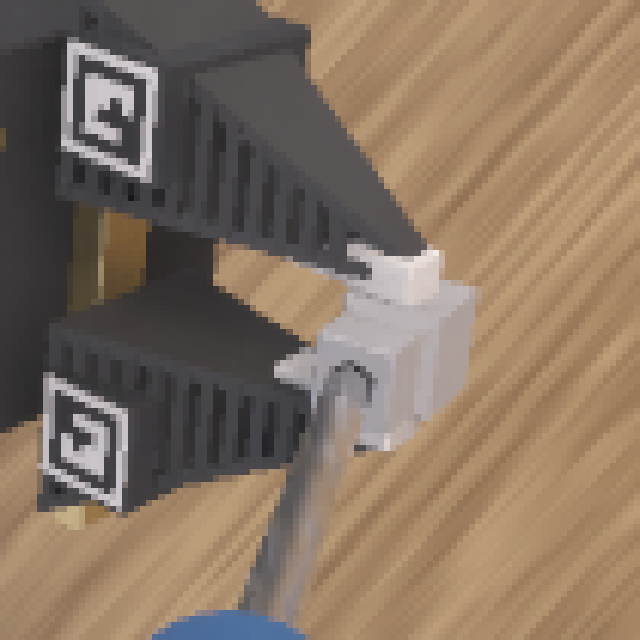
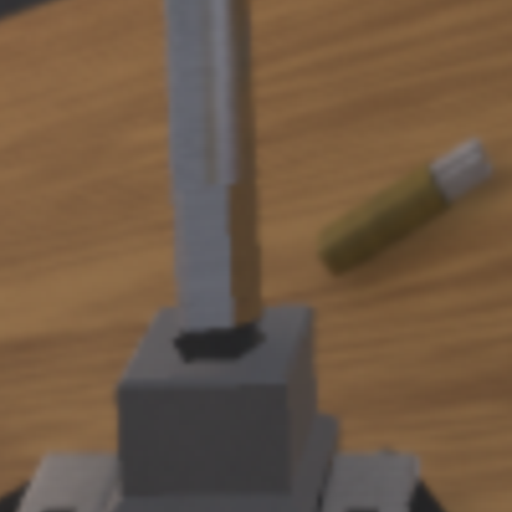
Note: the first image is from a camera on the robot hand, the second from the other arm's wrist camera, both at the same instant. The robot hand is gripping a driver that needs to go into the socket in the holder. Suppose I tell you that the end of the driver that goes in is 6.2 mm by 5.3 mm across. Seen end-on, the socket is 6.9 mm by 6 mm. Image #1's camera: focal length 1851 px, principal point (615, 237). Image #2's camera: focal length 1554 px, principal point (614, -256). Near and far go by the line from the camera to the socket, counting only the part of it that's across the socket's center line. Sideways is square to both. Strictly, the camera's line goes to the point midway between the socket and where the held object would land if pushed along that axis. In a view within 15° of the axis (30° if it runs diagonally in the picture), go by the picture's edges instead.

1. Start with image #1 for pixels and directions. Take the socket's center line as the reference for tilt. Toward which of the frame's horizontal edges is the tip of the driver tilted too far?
Toward the top edge

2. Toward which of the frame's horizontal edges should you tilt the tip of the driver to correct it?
Toward the bottom edge
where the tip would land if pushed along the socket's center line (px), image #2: (220, 340)

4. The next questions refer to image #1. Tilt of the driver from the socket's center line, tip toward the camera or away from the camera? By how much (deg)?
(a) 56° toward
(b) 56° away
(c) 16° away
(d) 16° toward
c
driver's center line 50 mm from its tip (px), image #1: (283, 571)

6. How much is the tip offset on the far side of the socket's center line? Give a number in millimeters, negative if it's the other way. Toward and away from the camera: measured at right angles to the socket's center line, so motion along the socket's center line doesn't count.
0.2
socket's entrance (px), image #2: (219, 340)
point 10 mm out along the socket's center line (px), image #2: (214, 207)
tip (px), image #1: (346, 388)
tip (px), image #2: (220, 328)
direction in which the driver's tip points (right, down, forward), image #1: [-0.01, -0.28, 0.96]
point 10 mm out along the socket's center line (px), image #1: (313, 415)
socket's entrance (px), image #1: (351, 385)
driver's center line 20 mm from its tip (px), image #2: (209, 44)
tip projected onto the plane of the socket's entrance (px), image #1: (350, 385)
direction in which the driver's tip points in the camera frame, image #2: [0.09, 0.97, -0.21]
